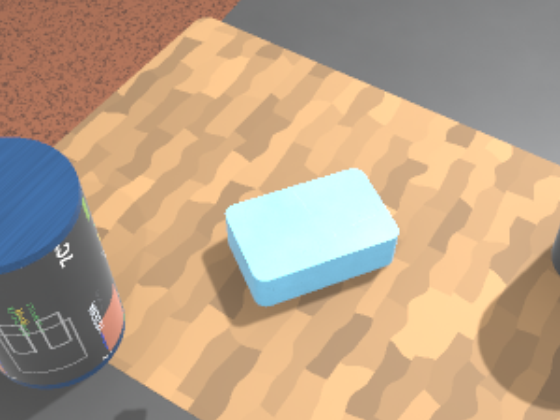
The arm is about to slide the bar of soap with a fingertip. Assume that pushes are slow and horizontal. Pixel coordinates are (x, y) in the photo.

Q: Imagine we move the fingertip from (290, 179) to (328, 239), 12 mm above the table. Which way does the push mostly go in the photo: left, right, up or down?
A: down

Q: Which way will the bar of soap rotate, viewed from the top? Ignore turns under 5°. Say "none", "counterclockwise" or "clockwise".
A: clockwise
